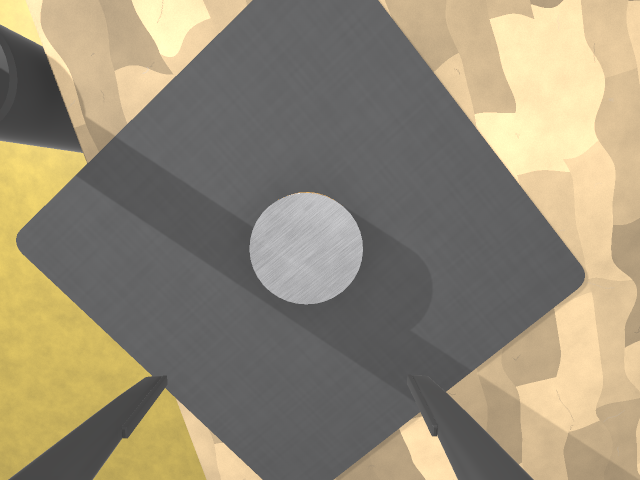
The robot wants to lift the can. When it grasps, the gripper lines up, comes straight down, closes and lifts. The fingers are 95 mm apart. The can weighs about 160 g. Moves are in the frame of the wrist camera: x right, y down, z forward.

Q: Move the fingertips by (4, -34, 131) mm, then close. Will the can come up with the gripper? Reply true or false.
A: true
